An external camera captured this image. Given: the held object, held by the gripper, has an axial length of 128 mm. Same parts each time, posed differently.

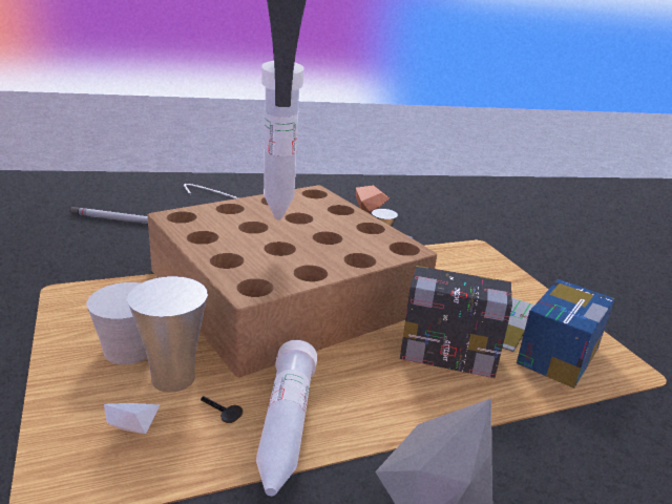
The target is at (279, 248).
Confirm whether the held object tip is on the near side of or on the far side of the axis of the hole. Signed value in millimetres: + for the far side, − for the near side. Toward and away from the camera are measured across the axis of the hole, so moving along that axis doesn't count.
-0.1
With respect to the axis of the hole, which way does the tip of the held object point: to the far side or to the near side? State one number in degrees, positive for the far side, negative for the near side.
+9
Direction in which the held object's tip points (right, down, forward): [-0.08, 0.81, 0.57]

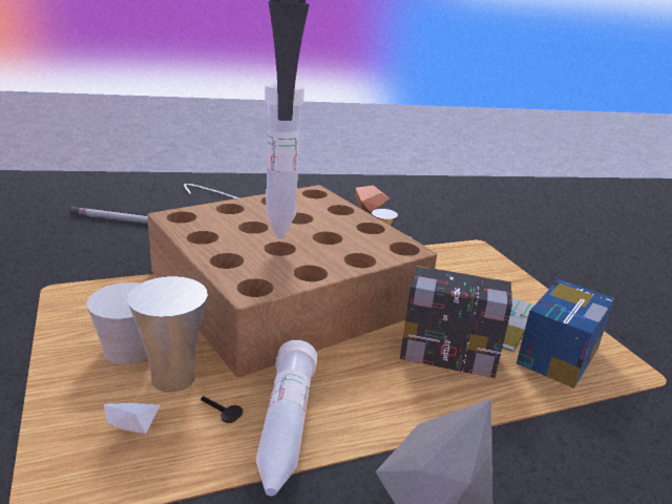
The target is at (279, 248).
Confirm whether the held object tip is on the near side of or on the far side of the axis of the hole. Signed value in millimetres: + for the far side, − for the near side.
0.0
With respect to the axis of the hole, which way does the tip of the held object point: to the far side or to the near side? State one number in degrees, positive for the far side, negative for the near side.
0
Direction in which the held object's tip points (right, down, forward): [-0.07, 0.89, 0.44]

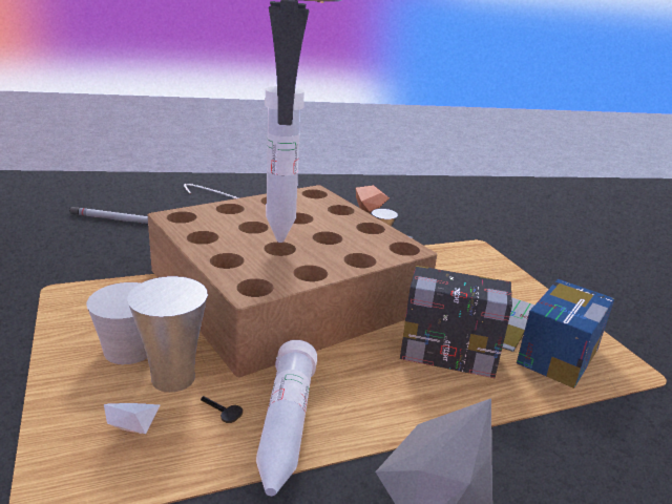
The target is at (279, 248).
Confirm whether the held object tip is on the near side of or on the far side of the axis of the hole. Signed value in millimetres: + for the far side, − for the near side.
0.0
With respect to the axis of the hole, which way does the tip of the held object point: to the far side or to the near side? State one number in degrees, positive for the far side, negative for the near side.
0
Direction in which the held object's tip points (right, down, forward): [-0.07, 0.90, 0.44]

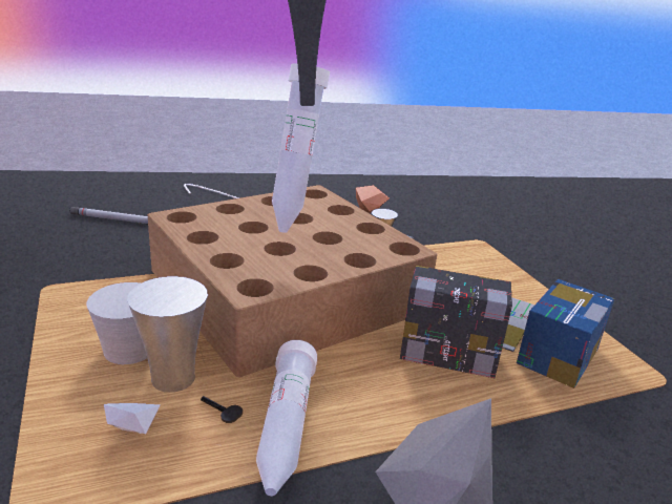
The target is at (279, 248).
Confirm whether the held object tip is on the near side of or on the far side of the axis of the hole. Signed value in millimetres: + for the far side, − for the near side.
-30.9
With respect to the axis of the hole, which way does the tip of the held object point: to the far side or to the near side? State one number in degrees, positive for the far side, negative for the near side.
-17
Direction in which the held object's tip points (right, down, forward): [-0.18, 0.97, 0.15]

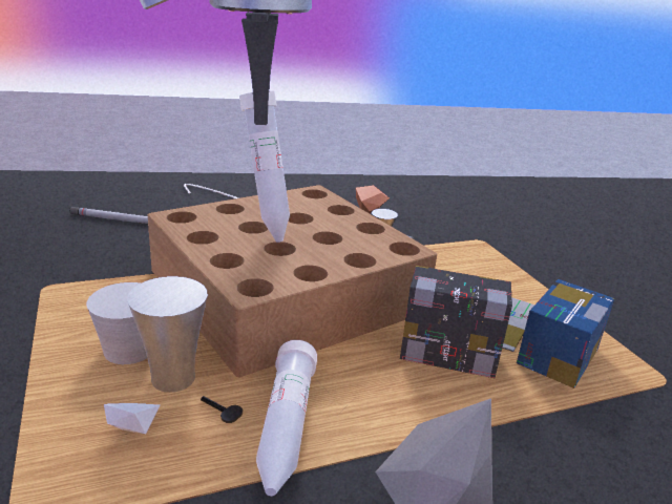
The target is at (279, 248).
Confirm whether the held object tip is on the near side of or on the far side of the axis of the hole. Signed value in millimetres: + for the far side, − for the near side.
+12.2
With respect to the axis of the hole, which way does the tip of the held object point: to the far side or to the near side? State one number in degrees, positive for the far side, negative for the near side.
-18
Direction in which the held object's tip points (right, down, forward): [0.13, 0.98, 0.17]

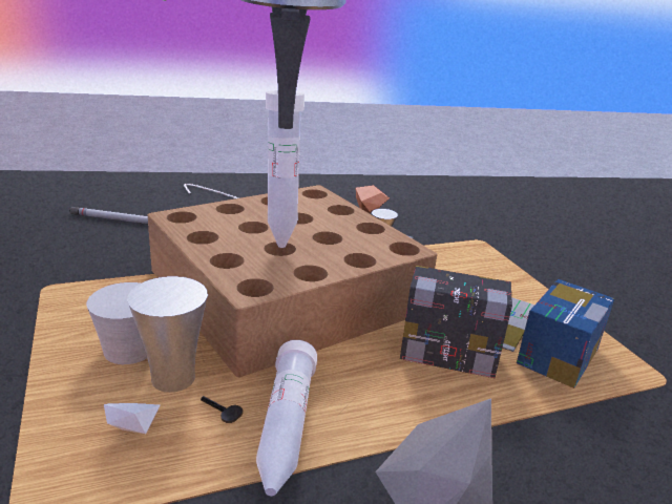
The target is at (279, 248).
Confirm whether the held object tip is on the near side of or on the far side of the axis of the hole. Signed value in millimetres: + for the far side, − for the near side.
-5.1
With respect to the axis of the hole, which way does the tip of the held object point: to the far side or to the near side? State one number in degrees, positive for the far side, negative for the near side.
-4
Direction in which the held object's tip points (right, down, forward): [-0.05, 0.93, 0.37]

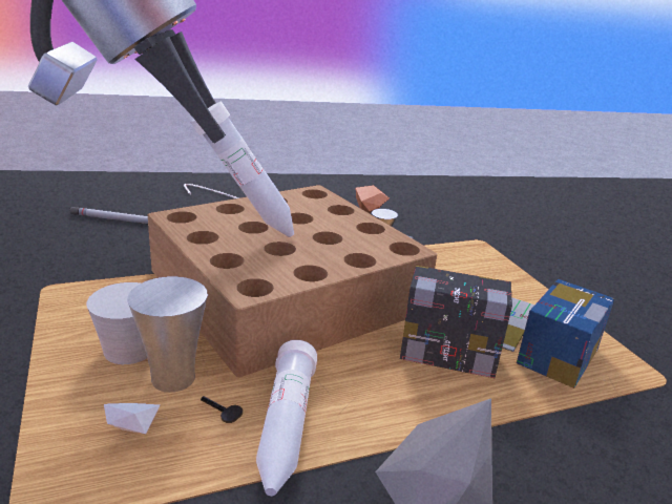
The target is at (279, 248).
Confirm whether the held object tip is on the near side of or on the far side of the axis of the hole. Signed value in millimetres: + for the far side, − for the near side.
+17.6
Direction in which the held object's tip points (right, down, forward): [0.51, 0.77, 0.39]

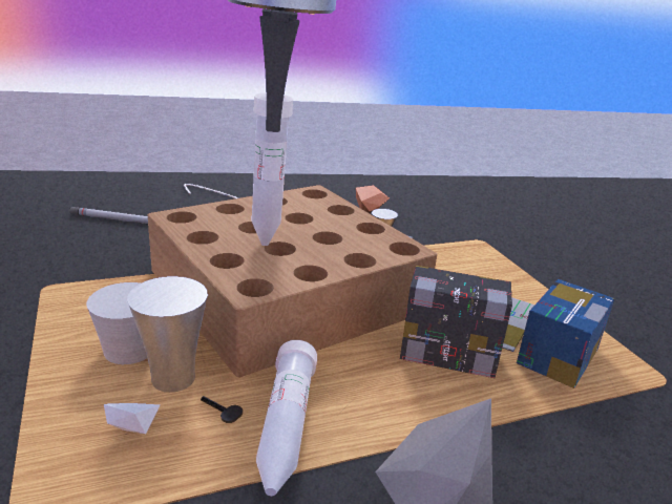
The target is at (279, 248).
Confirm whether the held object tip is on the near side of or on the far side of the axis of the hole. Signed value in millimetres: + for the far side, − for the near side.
+7.1
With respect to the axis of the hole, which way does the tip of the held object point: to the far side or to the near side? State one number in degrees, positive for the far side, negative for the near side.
0
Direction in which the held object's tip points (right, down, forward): [-0.11, 0.89, 0.45]
